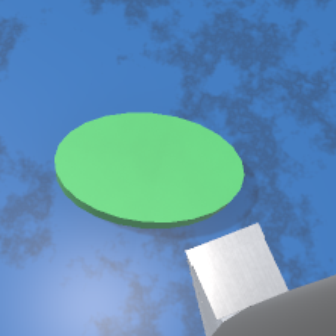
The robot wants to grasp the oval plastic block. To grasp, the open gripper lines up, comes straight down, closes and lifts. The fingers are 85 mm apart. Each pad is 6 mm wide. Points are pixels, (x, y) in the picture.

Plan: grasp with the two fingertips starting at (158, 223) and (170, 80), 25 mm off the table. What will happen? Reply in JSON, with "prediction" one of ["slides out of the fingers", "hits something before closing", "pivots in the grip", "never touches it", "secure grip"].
{"prediction": "never touches it"}
